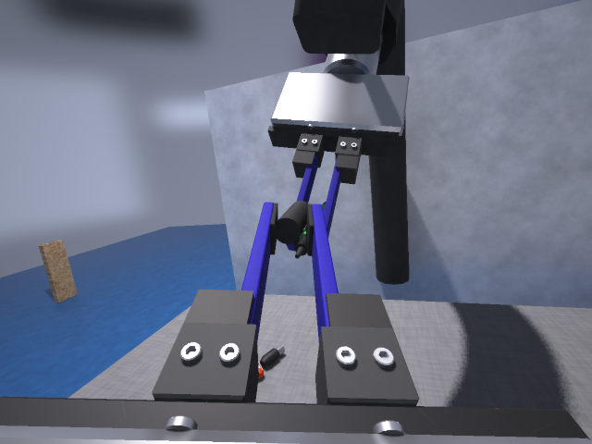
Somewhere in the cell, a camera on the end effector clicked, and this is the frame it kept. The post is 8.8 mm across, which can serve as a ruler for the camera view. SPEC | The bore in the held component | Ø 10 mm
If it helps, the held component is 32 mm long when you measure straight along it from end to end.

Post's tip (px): (297, 256)
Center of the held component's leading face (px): (301, 211)
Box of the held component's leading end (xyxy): [290, 200, 312, 221]
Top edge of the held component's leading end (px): (301, 200)
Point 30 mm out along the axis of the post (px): (280, 283)
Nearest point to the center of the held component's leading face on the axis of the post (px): (296, 256)
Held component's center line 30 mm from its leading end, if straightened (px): (284, 229)
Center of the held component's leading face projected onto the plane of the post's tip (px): (301, 211)
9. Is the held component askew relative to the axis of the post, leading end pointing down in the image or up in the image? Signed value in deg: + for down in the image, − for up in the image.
0
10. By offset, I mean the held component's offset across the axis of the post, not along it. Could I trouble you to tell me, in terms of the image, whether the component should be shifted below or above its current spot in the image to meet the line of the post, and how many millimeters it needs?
Below, 27.7 mm
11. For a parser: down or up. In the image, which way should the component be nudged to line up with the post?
down
